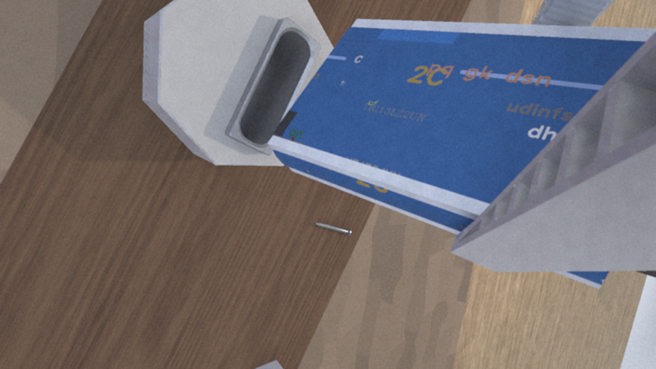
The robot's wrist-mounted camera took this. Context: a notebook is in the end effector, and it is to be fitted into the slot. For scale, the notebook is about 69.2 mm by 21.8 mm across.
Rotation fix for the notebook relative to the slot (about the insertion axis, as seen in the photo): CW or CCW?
CCW
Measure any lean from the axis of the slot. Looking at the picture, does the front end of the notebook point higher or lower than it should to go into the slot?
higher
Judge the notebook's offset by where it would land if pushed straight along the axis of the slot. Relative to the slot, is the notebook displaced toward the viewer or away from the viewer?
Toward the viewer
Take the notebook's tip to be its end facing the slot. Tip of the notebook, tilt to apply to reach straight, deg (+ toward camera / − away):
-15°
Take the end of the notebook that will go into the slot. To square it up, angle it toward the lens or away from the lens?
Away from the lens
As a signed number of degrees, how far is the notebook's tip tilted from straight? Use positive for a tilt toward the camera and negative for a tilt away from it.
+15°
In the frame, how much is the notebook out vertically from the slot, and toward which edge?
3 mm, toward the bottom edge
